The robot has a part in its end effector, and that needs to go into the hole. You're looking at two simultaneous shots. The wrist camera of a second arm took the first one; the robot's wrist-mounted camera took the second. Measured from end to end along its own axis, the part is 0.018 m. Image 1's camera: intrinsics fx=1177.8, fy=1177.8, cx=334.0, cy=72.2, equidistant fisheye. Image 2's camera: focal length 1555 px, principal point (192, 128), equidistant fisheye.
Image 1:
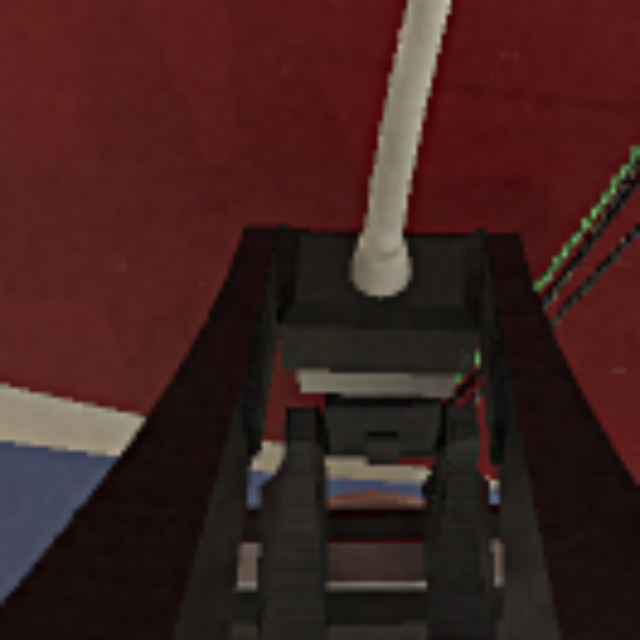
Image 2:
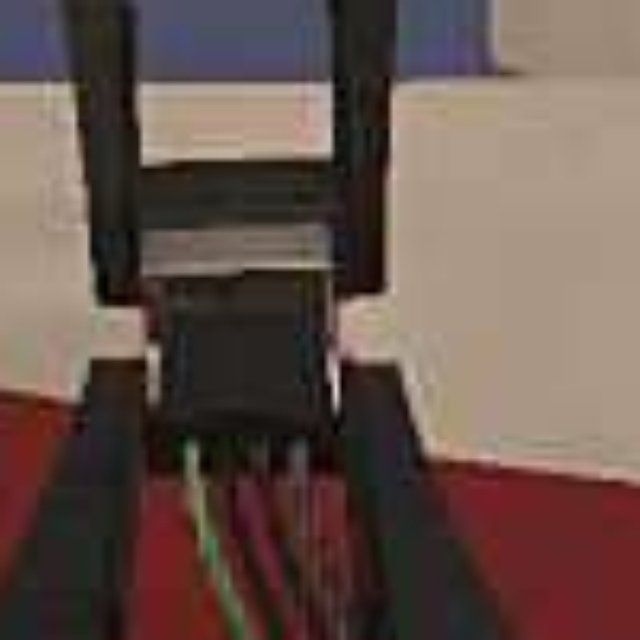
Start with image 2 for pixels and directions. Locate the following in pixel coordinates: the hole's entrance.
(236, 307)
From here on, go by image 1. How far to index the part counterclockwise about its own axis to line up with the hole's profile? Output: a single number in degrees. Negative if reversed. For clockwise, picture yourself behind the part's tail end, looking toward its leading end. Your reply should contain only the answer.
3
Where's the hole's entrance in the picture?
(377, 363)
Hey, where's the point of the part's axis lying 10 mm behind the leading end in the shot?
(381, 417)
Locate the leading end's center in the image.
(383, 388)
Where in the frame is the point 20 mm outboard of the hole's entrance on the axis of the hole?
(375, 421)
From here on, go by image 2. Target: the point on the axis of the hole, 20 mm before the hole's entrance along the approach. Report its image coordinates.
(234, 421)
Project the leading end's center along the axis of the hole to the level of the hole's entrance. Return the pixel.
(244, 301)
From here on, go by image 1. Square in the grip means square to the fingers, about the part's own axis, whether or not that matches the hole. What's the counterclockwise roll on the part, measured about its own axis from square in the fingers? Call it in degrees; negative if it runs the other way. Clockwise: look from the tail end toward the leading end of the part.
0
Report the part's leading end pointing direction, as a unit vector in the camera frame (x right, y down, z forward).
[-0.02, -0.62, -0.79]
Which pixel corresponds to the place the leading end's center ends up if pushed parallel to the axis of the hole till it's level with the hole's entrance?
(383, 368)
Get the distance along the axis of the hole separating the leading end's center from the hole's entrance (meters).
0.0066
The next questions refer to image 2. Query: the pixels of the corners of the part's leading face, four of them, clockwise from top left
(163, 309), (325, 310), (323, 360), (164, 360)
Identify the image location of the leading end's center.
(244, 335)
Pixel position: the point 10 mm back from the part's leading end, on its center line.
(244, 393)
